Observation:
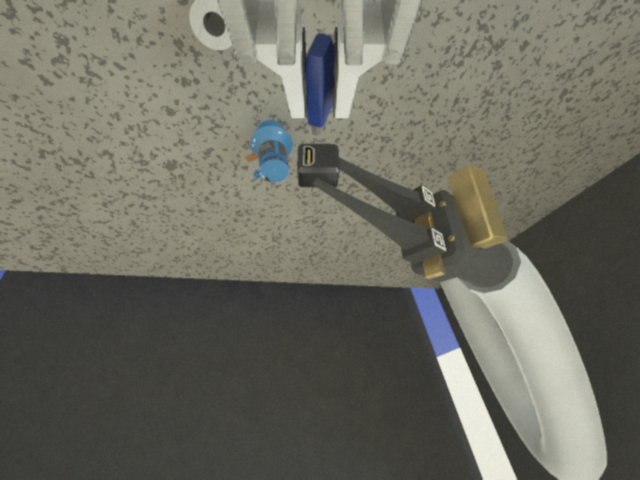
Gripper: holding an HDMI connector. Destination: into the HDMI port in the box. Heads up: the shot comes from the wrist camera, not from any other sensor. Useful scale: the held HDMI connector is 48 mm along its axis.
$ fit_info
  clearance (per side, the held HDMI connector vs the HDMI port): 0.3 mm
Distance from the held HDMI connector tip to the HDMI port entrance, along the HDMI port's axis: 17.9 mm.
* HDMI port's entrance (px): (308, 155)
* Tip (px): (319, 126)
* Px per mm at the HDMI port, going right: 1.6
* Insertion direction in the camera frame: [-0.02, 0.48, 0.87]
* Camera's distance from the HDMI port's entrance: 18.1 cm
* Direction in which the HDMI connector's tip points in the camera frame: [0.00, 0.31, 0.95]
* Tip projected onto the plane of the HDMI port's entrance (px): (319, 150)
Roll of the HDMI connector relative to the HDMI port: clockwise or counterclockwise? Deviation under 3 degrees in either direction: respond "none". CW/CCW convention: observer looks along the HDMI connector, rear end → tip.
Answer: Clockwise
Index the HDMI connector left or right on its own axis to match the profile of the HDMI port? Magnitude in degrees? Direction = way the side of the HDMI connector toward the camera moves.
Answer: Right, 19.7 degrees
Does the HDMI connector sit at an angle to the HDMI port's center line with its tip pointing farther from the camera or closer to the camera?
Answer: Farther
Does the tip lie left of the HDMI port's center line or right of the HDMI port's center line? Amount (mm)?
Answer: Right, 6.5 mm
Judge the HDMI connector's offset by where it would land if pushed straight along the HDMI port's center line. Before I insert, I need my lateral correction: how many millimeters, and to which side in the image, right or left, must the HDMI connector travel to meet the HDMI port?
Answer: 6.5 mm, left
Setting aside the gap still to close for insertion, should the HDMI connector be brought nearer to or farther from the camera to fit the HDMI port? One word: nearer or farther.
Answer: nearer
